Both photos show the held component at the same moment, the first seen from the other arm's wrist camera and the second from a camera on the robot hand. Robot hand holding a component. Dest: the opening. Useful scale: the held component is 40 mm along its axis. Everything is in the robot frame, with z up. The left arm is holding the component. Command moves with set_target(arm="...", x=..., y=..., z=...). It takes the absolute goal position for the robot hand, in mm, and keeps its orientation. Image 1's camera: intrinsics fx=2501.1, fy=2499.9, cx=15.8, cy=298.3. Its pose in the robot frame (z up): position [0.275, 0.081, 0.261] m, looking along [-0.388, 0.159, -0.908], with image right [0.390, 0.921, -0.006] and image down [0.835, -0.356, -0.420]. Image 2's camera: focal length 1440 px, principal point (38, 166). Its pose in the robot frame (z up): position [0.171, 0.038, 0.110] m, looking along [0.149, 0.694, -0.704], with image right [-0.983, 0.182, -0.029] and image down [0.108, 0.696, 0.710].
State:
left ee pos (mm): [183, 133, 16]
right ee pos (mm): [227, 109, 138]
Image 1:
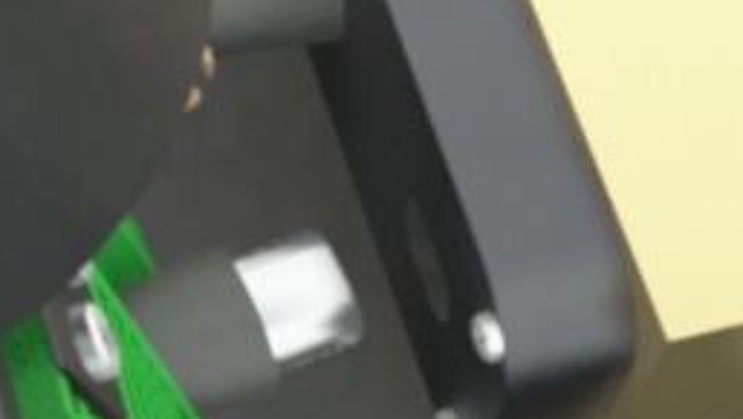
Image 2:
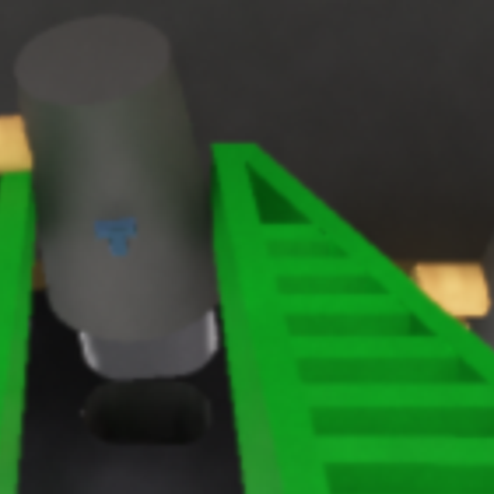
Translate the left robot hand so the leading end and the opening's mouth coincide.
set_target(arm="left", x=185, y=143, z=17)
